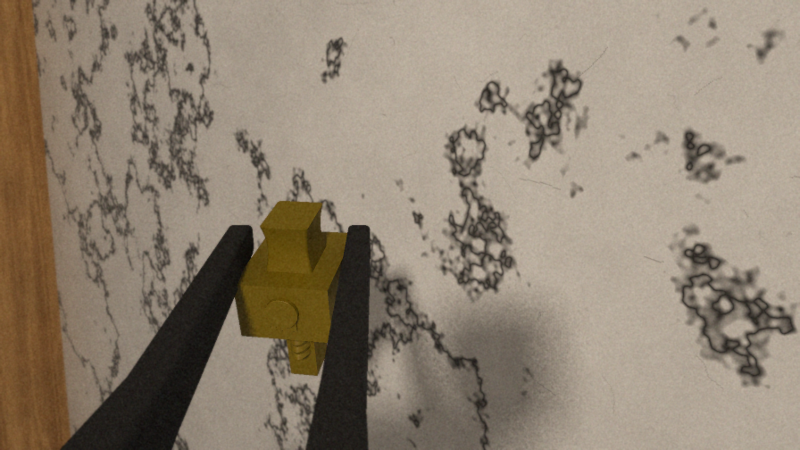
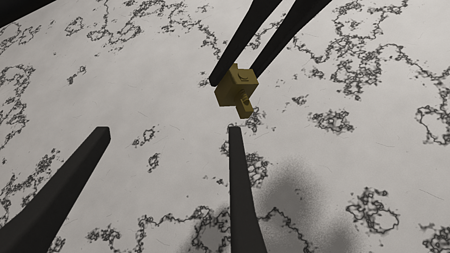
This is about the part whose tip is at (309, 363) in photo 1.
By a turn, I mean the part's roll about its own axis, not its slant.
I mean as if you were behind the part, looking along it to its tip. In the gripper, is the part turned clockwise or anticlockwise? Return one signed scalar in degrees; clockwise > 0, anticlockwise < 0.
9
